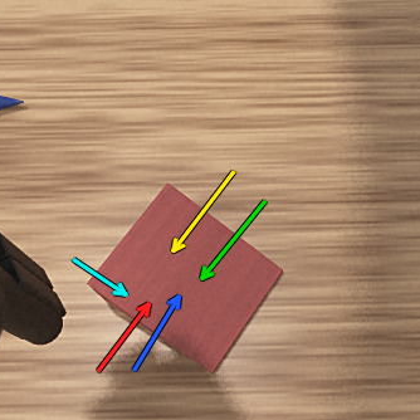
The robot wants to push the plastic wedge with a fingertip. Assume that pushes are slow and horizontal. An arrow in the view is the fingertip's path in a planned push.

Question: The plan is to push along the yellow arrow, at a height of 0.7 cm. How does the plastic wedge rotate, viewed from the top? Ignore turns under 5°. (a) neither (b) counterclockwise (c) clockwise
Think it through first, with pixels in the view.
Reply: The push goes from [233, 172] to [173, 250].
In the view, it goes mostly down.
The center of mass is at [177, 270].
The push's line passes left of the center of mass.
Pushing down, left of the center of mass, turns it counterclockwise.
Answer: b
